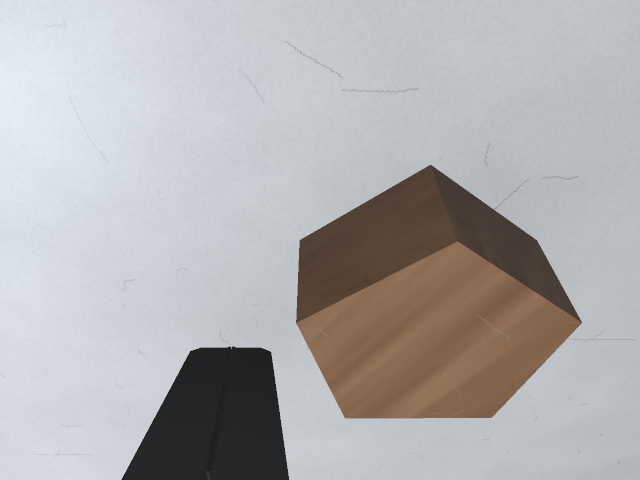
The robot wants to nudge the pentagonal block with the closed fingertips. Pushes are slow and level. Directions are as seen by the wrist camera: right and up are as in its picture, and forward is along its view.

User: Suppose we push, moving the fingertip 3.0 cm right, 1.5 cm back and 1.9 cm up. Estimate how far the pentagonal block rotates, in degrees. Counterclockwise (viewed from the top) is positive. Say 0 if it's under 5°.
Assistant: -36
